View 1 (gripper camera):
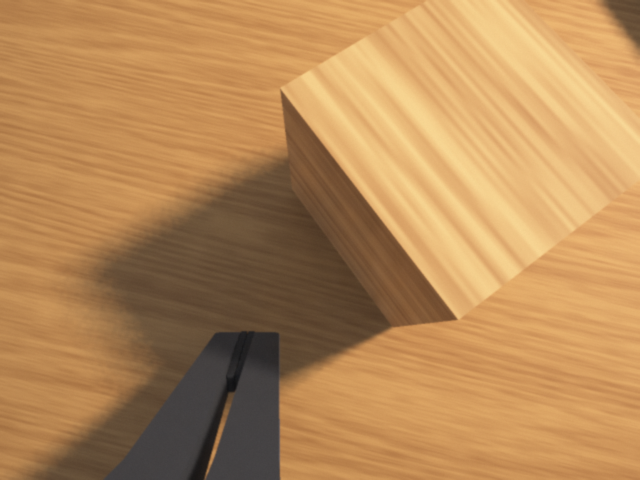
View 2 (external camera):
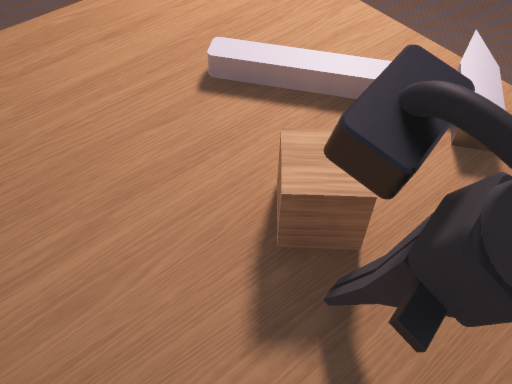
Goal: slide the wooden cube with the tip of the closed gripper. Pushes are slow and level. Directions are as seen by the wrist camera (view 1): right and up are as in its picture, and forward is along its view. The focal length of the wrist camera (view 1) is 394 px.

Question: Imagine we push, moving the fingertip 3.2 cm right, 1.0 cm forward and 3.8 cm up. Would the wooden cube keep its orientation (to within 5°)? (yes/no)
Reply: no

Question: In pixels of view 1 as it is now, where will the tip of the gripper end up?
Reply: (355, 209)

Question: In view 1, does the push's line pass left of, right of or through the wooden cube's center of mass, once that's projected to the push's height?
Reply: Left of it

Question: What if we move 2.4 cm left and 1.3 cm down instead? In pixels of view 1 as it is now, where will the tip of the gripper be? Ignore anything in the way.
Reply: (164, 382)

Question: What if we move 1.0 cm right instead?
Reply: (282, 337)

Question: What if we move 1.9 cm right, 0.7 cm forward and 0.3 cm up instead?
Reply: (316, 322)

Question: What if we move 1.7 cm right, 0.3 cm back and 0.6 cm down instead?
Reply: (308, 361)
